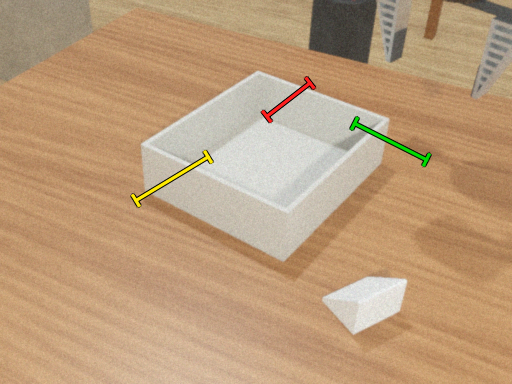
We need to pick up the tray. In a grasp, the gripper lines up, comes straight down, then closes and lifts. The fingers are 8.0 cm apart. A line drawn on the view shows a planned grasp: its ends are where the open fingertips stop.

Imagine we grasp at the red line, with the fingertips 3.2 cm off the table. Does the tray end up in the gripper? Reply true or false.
true
